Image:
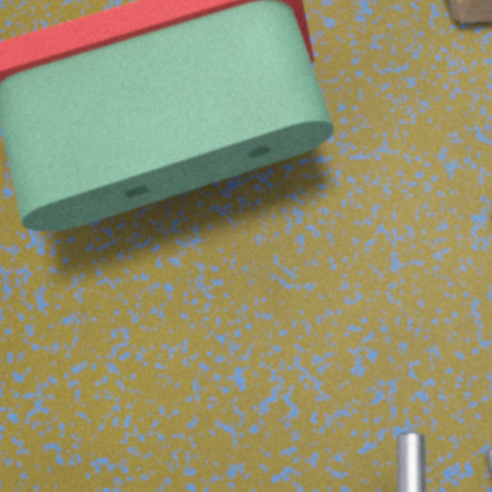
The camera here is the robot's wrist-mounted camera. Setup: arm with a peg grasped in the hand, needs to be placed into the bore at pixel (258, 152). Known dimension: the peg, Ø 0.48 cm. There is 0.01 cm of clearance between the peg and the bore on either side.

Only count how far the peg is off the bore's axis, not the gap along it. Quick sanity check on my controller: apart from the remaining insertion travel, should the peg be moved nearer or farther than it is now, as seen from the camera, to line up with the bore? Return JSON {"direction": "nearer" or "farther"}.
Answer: {"direction": "farther"}
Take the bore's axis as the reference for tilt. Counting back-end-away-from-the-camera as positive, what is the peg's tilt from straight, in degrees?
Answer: -8 degrees
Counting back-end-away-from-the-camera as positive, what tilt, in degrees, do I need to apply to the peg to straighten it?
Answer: 8 degrees
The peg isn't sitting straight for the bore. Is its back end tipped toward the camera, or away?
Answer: Toward
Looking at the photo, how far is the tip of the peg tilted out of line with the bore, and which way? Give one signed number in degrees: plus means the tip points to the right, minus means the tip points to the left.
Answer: 20°
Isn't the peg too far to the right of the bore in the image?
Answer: Yes
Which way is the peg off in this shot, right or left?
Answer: It's off to the right.
